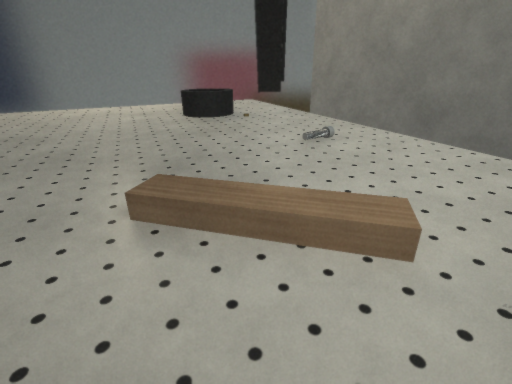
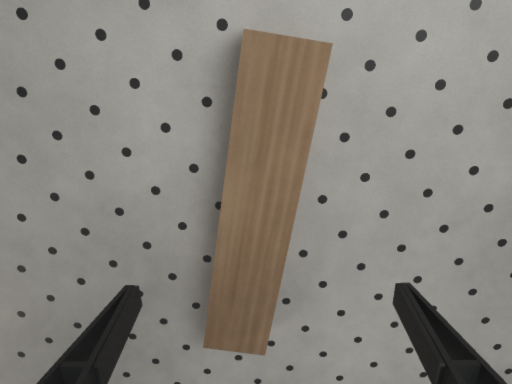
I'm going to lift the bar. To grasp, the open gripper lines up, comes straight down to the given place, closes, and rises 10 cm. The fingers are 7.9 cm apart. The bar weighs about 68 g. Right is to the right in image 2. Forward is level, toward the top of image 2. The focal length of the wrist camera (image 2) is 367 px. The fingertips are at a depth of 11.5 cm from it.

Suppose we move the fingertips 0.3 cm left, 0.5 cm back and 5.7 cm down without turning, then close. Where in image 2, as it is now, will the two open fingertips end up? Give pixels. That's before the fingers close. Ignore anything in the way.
(174, 224) and (345, 222)

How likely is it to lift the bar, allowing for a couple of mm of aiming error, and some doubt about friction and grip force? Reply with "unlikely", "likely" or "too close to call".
unlikely
